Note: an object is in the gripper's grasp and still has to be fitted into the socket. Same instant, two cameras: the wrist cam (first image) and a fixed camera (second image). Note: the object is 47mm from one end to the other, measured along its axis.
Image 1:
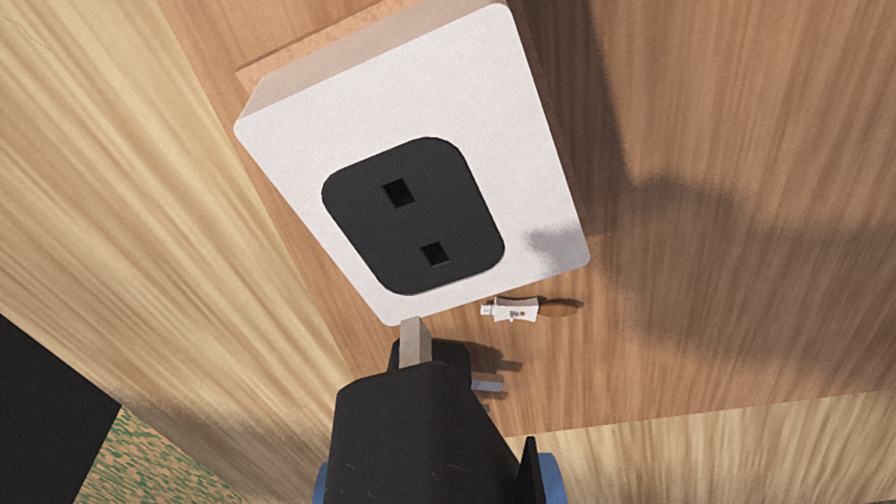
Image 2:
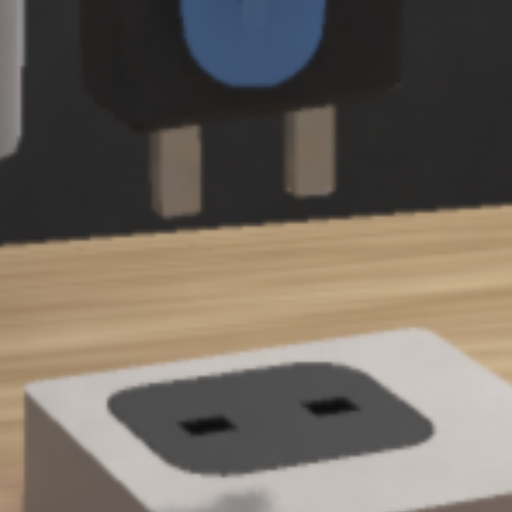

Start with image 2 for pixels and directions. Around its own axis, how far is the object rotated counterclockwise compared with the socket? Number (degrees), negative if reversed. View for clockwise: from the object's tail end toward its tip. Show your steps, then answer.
Across its tip, its midline runs from [157, 215] to [327, 189]
Matched to the socket, that would run from [158, 216] to [325, 187]
So it's rolled about 3° clockwise
=> -3
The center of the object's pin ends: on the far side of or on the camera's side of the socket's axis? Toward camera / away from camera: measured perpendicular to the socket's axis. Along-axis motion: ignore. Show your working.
Image 2: tip at [243, 202], socket at [269, 415]
Image 1: tip at [435, 354], socket at [418, 226]
Let g be the gap along the axis, d the offset away from image 2's camera, and s the offset to the right in image 2
s ≈ -5.8 mm
In image 2 it looks 32.0 mm out along the axis: 0.92 g + 0.39 d = 32.0
In image 1 it looks 4.2 mm across the axis (right is positive): -1.0 d + 0.04 s = 4.2
Solving: g = 36.7 mm, d = -4.4 mm
=> camera's side
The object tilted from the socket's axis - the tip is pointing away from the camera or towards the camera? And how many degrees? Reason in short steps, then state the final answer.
If it were straight, the object would be seen about 72° from end-on
It's seen about 71° from end-on
Its tail end leans 72 - 71 = 1° towards the camera, so its tip points away from the camera
=> away, 1 degree
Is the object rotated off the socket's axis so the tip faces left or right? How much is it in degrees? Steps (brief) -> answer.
Tip at [243, 202]
10 mm back along its center line: [242, 138]
If it were straight, that would be at [246, 138]
The difference has a component of 3.5 px left
At about 6.65 px/mm, that's 3.5 / 6.65 = 0.5 mm
Its tail end leans asin(0.5 / 10) = 3° that way, so its tip points right
=> right, 3 degrees
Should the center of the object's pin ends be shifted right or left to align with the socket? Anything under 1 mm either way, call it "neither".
right
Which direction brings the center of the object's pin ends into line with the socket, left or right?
right
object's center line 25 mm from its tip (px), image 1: [439, 471]
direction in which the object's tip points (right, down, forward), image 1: [-0.04, -0.70, 0.72]
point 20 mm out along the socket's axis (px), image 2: [276, 297]
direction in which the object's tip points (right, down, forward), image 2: [0.02, 0.90, 0.43]
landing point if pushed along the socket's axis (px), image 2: [232, 425]
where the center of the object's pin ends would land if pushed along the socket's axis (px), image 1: [433, 244]
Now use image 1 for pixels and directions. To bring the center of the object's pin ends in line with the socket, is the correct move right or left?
left
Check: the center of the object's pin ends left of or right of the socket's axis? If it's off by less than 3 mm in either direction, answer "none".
right
